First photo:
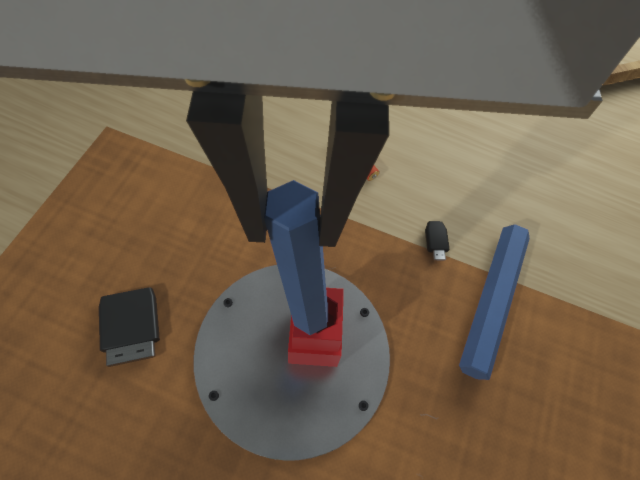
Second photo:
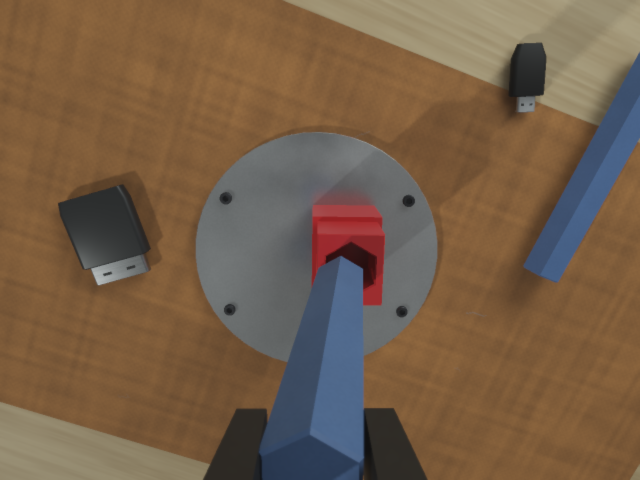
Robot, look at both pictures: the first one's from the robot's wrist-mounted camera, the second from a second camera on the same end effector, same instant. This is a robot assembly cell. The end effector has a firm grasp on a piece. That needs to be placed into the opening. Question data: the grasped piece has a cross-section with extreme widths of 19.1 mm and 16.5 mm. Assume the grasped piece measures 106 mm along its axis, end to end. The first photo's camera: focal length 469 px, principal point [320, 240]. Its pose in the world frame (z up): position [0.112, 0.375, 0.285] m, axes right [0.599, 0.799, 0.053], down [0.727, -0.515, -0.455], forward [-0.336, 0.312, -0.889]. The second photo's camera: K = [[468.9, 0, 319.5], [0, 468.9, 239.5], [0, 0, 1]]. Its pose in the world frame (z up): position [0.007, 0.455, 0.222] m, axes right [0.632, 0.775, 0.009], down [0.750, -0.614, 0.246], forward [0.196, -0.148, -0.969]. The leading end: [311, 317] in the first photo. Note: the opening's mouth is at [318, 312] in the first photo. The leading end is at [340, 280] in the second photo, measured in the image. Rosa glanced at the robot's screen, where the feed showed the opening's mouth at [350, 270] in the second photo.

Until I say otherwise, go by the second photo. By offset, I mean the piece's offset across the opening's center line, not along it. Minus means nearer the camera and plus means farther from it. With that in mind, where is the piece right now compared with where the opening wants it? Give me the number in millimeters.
+2.6 mm
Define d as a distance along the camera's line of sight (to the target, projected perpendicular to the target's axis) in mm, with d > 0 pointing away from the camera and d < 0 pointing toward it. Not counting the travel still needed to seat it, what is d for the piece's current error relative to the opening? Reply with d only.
2.6
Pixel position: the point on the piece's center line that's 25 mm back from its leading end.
[337, 303]
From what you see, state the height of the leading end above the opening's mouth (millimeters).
1.0
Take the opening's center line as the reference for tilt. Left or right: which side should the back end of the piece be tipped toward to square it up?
Right
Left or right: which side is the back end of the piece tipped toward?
Left
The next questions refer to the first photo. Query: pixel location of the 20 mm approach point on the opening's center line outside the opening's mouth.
[320, 298]
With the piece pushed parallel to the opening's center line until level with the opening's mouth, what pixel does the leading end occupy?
[311, 318]
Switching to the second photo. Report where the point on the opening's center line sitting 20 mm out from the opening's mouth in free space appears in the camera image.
[354, 289]
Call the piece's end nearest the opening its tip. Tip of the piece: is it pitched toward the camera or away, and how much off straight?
Away, 3°
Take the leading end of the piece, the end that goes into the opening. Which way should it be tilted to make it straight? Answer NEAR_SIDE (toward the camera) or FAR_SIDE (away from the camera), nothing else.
NEAR_SIDE
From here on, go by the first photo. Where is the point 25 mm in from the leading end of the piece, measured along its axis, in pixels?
[308, 299]
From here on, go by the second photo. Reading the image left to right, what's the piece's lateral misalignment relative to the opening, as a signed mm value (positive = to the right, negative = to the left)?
-4.2 mm
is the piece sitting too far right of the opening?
no
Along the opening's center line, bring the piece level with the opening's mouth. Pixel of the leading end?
[340, 279]
